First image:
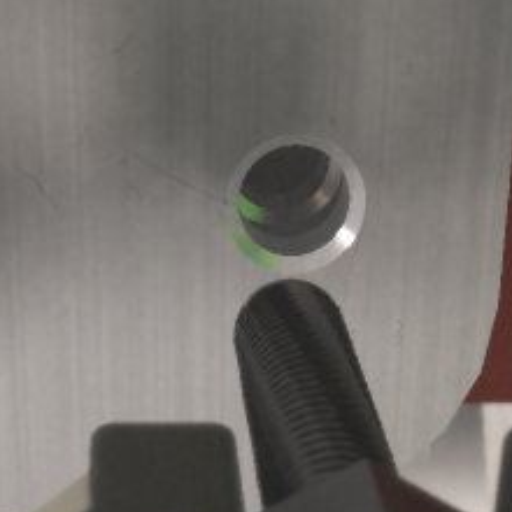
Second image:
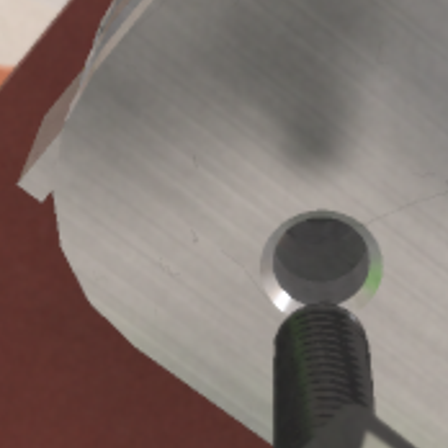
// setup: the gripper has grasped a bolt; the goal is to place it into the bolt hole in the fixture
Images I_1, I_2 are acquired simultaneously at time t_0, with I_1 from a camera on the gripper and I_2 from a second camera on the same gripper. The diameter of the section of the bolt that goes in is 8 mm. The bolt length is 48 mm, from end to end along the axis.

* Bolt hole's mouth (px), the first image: (295, 204)
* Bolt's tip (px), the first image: (287, 329)
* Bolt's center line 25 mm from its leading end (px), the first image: (324, 468)
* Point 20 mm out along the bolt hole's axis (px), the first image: (319, 273)
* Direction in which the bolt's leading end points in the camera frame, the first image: [0.00, -0.47, 0.89]
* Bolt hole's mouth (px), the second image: (321, 267)
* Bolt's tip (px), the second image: (321, 344)
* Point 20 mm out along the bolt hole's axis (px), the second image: (326, 361)
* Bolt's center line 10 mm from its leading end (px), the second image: (323, 401)
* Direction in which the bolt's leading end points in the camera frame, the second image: [-0.03, -0.30, 0.95]
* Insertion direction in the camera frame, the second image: [-0.03, -0.30, 0.95]
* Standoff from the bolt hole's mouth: 24.4 mm
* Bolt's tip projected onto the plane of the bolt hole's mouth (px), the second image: (316, 231)
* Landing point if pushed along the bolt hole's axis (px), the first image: (263, 237)
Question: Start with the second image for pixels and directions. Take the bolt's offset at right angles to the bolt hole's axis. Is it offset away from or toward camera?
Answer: Toward
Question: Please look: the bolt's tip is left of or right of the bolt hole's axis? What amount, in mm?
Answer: Left, 0.3 mm
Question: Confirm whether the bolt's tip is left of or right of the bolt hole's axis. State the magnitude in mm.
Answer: Left, 0.3 mm
